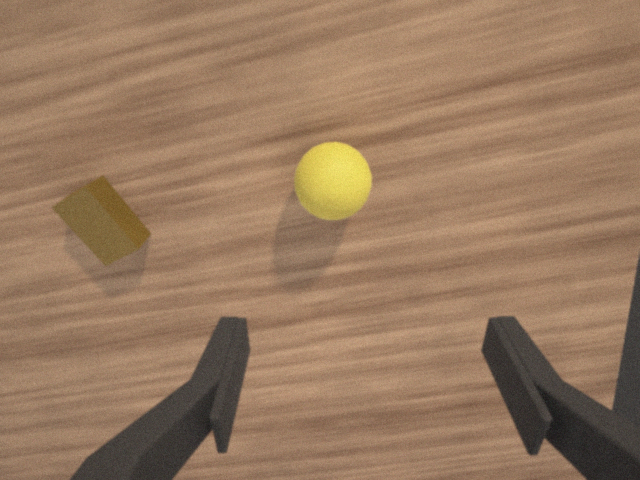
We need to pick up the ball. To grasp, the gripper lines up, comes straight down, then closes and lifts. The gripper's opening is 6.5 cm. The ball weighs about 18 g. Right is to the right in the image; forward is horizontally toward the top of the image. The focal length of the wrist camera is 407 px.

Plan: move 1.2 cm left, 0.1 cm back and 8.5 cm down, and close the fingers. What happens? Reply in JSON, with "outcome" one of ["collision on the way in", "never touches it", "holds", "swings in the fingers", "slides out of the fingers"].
{"outcome": "never touches it"}

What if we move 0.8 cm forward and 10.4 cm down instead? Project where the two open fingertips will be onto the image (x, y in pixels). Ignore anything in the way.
[283, 175] and [416, 174]

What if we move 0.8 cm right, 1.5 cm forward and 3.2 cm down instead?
[286, 232] and [485, 231]

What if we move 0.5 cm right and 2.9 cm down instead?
[277, 274] and [469, 274]

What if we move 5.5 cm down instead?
[272, 238] and [437, 237]

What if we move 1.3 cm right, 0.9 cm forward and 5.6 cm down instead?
[303, 215] and [472, 214]

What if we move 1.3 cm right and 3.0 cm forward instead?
[291, 240] and [563, 238]

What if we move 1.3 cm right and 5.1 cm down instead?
[303, 244] and [473, 243]
